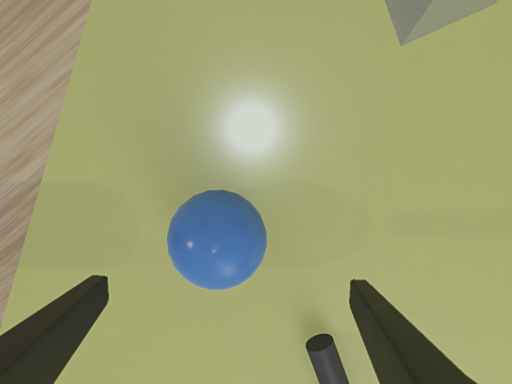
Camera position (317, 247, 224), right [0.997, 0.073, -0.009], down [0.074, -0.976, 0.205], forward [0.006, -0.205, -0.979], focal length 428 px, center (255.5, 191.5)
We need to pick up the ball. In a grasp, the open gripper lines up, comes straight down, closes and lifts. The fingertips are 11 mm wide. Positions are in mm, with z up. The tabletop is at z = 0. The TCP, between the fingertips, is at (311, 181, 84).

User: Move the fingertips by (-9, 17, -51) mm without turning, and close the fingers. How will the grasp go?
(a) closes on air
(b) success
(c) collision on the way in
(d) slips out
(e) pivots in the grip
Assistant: d
